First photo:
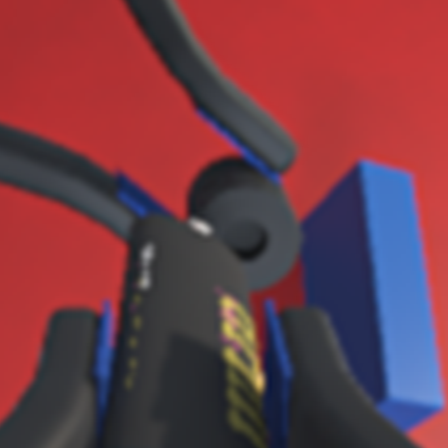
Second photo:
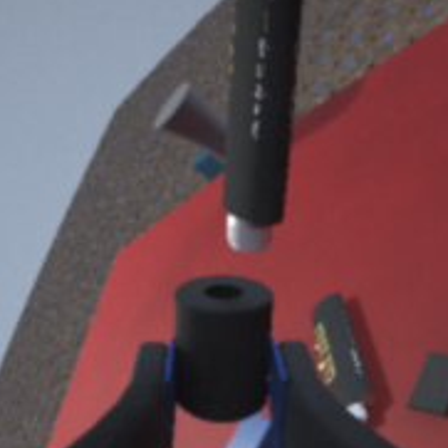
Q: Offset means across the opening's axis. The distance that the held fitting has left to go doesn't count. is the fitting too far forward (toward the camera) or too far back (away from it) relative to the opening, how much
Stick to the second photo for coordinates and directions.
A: too far forward, 9.6 mm

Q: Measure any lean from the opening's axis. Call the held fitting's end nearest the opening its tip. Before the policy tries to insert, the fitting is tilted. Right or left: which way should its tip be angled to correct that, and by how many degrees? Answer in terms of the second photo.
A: Right, 3.1 degrees

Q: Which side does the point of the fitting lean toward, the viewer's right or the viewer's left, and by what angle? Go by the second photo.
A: The viewer's left, 3.1°

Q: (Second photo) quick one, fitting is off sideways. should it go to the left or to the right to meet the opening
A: to the left

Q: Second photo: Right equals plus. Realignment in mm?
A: -4.2 mm

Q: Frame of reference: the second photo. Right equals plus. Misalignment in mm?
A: 4.2 mm
